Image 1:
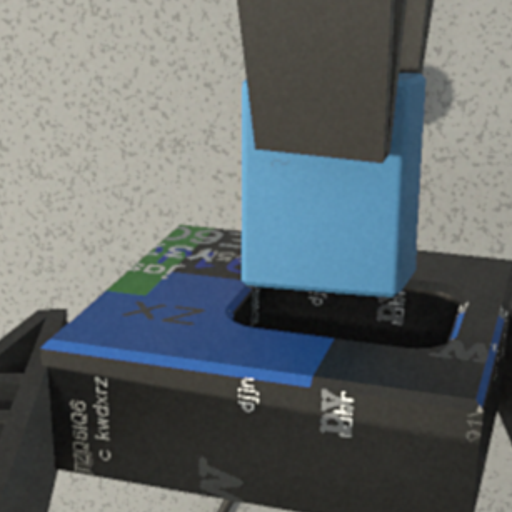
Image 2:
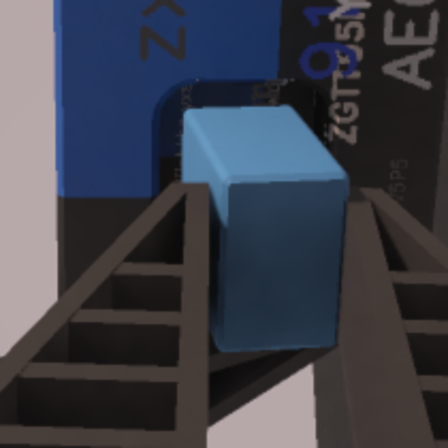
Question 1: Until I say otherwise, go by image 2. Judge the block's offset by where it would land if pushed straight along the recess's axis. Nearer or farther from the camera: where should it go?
farther
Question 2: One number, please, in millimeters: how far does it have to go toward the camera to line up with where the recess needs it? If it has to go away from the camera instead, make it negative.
-2.5 mm
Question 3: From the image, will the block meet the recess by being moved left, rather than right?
No
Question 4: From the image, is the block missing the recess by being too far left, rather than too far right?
Yes
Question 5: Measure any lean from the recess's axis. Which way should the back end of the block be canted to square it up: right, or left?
It should be canted left.
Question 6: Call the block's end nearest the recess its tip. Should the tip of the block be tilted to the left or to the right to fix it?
The tip should be tilted to the right.
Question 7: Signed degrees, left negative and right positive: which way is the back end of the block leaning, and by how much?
+7°
